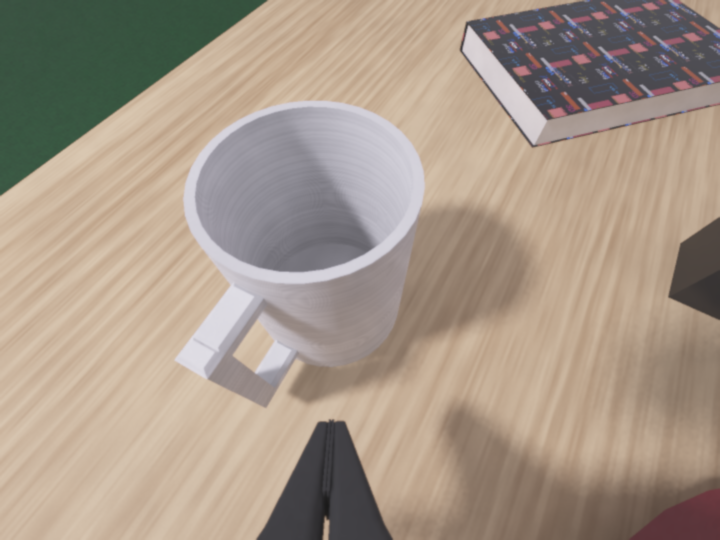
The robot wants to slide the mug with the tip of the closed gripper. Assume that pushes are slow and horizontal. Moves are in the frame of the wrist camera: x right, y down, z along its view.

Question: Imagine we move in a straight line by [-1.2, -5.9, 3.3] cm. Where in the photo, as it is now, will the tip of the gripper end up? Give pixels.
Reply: [310, 248]

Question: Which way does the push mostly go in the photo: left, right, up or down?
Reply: up

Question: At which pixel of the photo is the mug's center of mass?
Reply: [316, 272]

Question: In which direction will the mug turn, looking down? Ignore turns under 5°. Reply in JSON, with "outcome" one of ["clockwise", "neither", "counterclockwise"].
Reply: {"outcome": "neither"}
